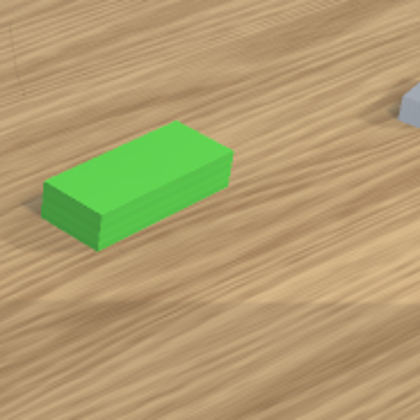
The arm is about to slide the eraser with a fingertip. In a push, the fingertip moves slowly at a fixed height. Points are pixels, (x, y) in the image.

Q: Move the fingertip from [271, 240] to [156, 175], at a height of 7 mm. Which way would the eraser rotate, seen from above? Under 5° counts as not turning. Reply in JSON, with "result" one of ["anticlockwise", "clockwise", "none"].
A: {"result": "anticlockwise"}

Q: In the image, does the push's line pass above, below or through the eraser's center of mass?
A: Above it

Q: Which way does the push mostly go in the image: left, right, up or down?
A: left
